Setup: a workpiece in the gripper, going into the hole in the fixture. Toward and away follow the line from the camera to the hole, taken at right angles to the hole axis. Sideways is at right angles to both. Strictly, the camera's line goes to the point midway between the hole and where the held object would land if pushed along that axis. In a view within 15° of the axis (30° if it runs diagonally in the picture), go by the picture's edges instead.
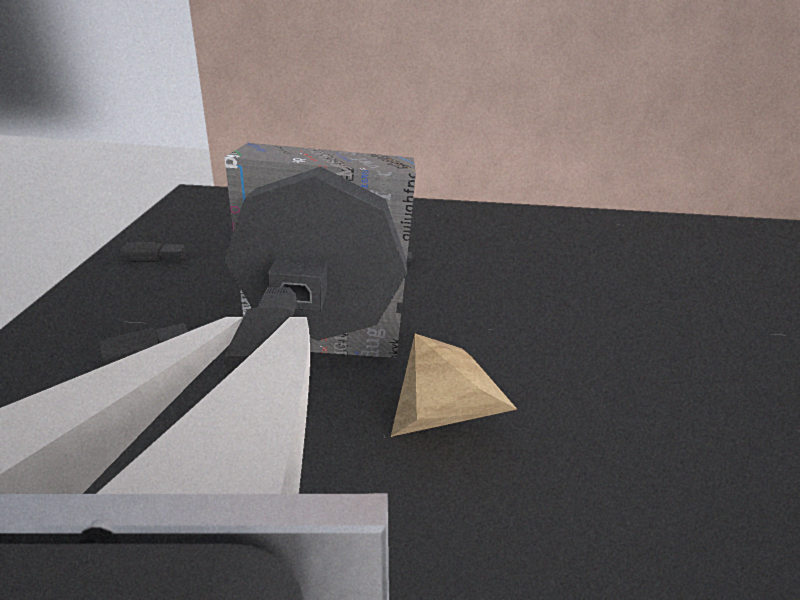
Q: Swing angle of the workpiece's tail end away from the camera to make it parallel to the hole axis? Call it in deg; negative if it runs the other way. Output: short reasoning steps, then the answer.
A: Tip at [280, 295]
30 mm back along its center line: [260, 343]
If it were straight, that would be at [259, 338]
The difference has a component of 4.7 px farther from the camera
At about 2.24 px/mm, that's 4.7 / 2.24 = 2.1 mm
Its tail end leans asin(2.1 / 30) = 4° that way, so its tip points closer to the camera
=> -4
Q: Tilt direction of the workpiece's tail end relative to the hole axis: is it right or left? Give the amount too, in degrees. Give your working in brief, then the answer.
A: Tip at [280, 295]
30 mm back along its center line: [260, 343]
If it were straight, that would be at [259, 338]
The difference has a component of 2.5 px right
At about 2.96 px/mm, that's 2.5 / 2.96 = 0.8 mm
Its tail end leans asin(0.8 / 30) = 2° that way, so its tip points left
=> Right, 2°
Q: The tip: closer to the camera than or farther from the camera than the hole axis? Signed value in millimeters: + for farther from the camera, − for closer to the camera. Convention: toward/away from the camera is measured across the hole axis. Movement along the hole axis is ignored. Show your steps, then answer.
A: Tip at [280, 295], hole at [294, 292]
Gap along the axis ≈ 13.3 mm
Pushed straight in, it lands at [287, 279]
Its miss has a component of 9.0 px closer to the camera
Scale that way ≈ 1.94 px/mm
Offset = 9.0 / 1.94 = 4.6 mm
=> -4.6
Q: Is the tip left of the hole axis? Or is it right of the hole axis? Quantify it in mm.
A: Left, 5.0 mm
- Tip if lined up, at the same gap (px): [288, 308]
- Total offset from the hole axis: 6.8 mm
